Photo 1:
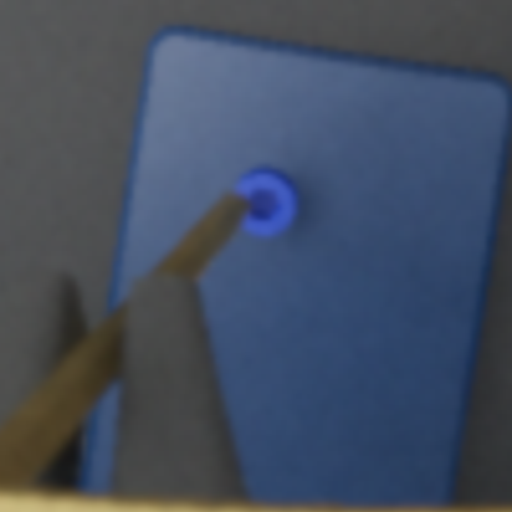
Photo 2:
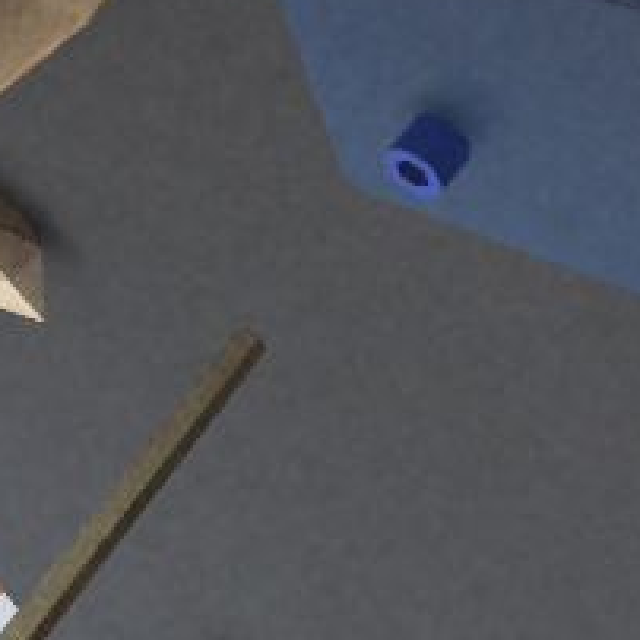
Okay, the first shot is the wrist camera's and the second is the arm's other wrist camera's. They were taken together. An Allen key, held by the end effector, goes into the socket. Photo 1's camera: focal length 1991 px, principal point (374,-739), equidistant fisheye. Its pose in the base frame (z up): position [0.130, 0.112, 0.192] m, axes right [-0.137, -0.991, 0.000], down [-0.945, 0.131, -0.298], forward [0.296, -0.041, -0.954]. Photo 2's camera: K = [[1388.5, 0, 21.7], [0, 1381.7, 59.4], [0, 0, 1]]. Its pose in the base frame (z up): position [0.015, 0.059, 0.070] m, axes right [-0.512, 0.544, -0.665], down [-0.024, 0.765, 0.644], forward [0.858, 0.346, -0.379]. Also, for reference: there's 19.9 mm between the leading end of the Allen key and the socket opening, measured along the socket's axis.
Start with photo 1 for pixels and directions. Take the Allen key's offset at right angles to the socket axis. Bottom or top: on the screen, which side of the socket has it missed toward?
top
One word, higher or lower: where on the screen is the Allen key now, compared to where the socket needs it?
higher
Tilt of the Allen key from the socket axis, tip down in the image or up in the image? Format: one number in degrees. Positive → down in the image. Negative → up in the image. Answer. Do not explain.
1
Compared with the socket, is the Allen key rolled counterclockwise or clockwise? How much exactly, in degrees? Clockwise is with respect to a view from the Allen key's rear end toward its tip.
Counterclockwise, 8°
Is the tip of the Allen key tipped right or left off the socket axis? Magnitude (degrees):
Right, 4°
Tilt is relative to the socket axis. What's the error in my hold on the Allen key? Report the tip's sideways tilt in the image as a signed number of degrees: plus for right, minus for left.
4°
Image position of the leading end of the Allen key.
(234,207)
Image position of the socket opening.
(263,204)
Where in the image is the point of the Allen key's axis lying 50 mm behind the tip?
(118,340)
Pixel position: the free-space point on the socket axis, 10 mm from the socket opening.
(257,223)
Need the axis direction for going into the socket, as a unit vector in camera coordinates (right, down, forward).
[0.00, 0.30, 0.95]
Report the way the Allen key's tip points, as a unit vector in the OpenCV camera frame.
[0.06, 0.31, 0.95]
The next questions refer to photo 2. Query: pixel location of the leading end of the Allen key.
(252,337)
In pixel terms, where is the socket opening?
(412,173)
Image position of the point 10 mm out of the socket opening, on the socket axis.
(345,254)
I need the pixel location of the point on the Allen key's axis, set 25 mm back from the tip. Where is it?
(63,582)
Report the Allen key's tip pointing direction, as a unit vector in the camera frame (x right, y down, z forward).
[0.64, -0.69, 0.34]
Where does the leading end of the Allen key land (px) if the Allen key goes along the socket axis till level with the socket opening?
(387,176)
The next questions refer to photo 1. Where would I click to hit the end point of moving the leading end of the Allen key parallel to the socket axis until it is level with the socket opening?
(249,170)
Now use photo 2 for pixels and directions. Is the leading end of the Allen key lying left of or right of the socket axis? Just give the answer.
Left
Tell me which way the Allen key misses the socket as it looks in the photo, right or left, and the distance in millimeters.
Left, 1.4 millimeters
